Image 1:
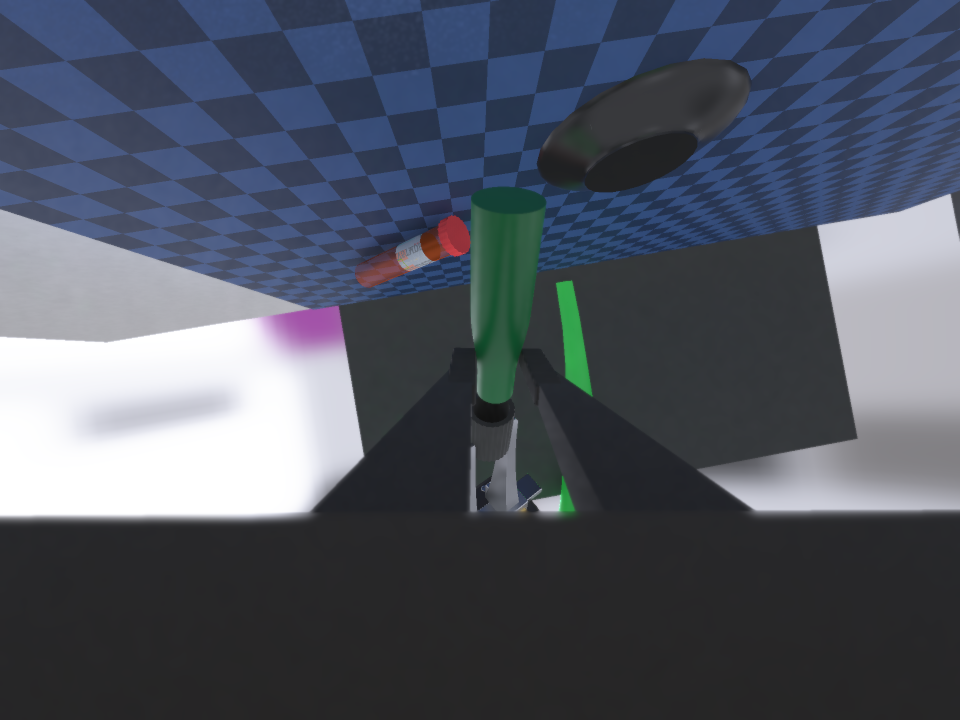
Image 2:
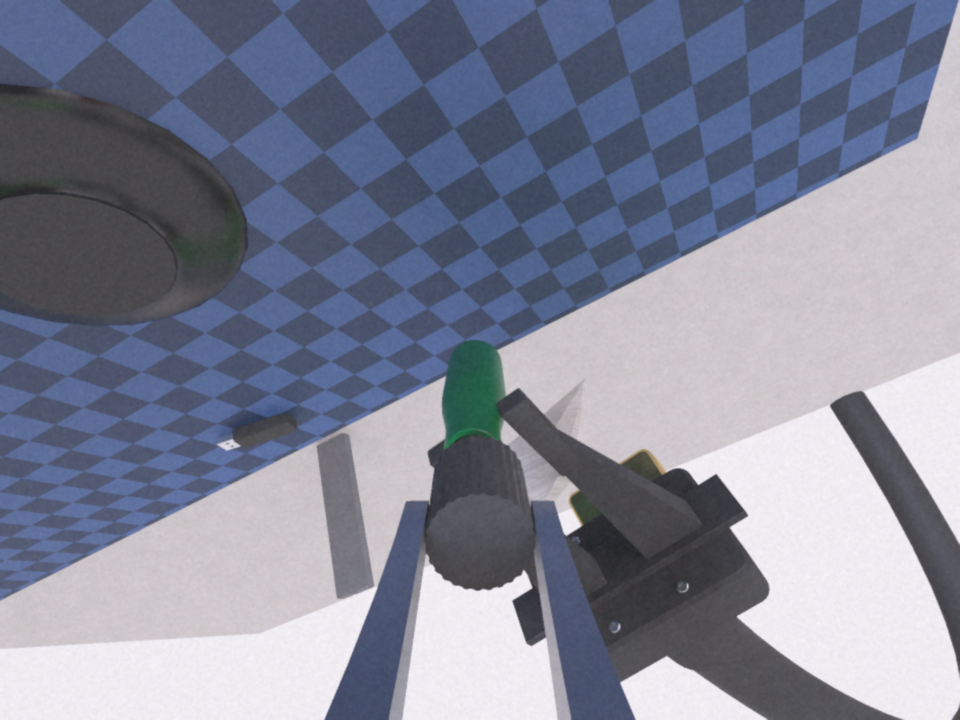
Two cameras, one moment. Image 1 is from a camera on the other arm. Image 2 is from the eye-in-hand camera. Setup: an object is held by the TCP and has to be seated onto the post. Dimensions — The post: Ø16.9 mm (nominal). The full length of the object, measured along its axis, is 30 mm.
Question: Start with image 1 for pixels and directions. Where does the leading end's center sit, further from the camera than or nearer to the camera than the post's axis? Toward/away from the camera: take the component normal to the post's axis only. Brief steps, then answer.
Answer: Image 1: leading end at (491, 407), post at (494, 390)
Image 2: leading end at (478, 476), post at (472, 456)
Let g be the gap along the axis, d the offset away from image 1's camera, and s the offset to the right in image 1
s ≈ -1.2 mm
In image 1 it looks 8.6 mm out along the axis: 0.67 g - 0.75 d = 8.6
In image 2 it looks 1.6 mm across the axis (right is positive): -0.69 d - 0.73 s = 1.6
Solving: g = 11.7 mm, d = -1.0 mm
Answer: Nearer

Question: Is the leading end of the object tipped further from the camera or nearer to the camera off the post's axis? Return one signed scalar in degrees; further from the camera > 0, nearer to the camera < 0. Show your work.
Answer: Leading end at (491, 407)
20 mm back along its center line: (488, 432)
If it were straight, that would be at (489, 431)
The difference has a component of 0.2 px nearer to the camera
At about 1.59 px/mm, that's 0.2 / 1.59 = 0.1 mm
Its tail end leans asin(0.1 / 20) = 0° that way
Answer: 0
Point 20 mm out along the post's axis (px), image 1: (493, 416)
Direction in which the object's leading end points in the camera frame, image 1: [0.05, -0.74, -0.67]
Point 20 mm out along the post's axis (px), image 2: (471, 493)
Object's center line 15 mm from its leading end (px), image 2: (479, 507)
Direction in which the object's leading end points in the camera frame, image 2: [-0.02, -0.28, 0.96]
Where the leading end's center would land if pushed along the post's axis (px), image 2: (478, 456)
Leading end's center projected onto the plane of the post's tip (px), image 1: (492, 391)

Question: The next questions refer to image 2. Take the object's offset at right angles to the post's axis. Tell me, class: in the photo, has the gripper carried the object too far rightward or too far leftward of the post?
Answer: It has carried it too far rightward.

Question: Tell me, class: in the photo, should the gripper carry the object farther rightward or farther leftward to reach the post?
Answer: It should carry it farther leftward.
